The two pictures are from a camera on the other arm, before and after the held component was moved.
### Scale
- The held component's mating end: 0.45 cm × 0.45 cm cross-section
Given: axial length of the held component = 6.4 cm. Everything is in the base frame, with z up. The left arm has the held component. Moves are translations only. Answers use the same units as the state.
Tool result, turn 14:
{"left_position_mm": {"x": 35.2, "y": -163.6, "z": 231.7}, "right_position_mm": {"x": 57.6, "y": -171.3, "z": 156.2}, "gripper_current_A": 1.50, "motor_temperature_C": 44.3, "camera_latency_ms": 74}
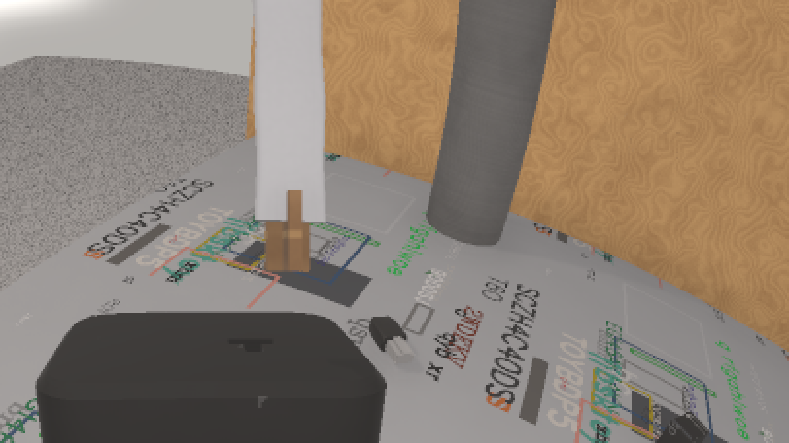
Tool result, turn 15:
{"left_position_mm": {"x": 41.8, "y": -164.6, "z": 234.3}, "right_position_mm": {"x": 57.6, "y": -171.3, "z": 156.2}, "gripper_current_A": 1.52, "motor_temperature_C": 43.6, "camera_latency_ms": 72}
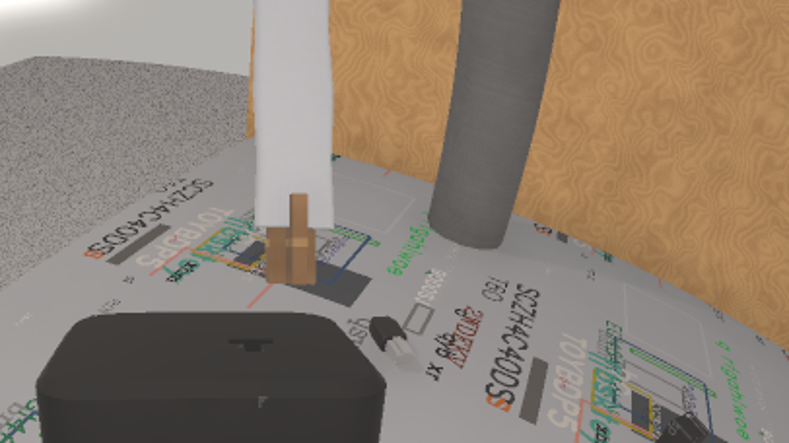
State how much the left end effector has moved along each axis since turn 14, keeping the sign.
{"x": 6.6, "y": -1.0, "z": 2.6}
